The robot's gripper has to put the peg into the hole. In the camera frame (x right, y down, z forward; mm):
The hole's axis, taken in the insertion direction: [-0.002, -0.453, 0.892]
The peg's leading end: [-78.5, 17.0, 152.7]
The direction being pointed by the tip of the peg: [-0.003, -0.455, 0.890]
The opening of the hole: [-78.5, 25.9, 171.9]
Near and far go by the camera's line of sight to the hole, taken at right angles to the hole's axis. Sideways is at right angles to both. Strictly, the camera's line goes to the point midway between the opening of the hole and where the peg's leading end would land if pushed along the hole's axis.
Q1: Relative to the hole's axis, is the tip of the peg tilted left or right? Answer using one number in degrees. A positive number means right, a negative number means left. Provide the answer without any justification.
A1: -0.2
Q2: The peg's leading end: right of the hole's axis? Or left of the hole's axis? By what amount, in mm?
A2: 10.8 mm left
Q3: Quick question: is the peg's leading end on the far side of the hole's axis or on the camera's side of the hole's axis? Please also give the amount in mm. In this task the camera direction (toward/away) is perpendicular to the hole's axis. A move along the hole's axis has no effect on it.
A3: 12.8 mm to the camera's side
